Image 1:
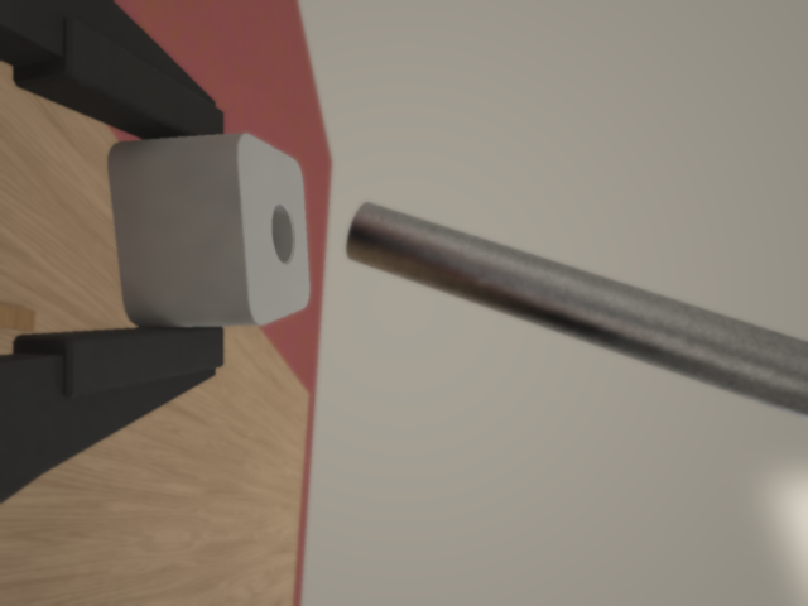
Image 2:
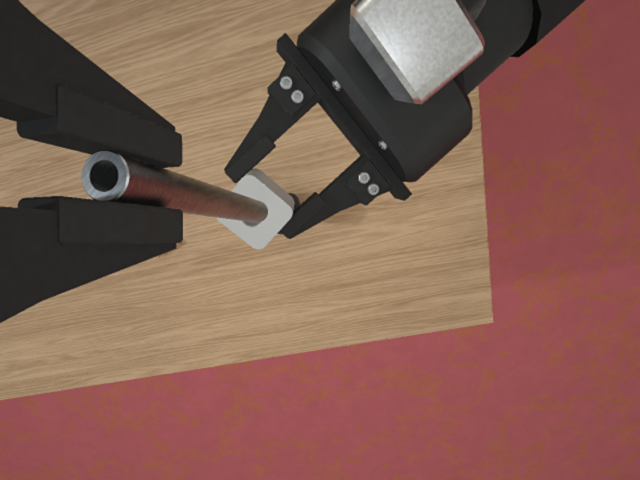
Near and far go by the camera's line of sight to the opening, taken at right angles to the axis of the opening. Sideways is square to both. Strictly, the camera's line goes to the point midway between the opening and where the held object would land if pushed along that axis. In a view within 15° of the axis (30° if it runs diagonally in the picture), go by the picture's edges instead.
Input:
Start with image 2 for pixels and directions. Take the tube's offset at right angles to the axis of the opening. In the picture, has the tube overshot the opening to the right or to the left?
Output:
It has overshot to the right.
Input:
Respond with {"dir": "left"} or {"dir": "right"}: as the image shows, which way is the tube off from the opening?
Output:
{"dir": "right"}
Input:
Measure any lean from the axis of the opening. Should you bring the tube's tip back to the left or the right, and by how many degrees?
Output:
The left, 18°
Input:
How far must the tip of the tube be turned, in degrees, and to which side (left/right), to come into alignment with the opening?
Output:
18 degrees, left
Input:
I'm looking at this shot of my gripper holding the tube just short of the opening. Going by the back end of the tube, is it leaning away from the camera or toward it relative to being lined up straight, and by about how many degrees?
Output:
Toward the camera, 12°
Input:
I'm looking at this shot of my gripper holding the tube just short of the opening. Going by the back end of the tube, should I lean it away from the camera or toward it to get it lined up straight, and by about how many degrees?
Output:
Away from the camera, 12°
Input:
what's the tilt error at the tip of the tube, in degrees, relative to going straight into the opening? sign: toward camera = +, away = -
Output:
-12°
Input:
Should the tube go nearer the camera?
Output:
No
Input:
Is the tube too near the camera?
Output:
Yes
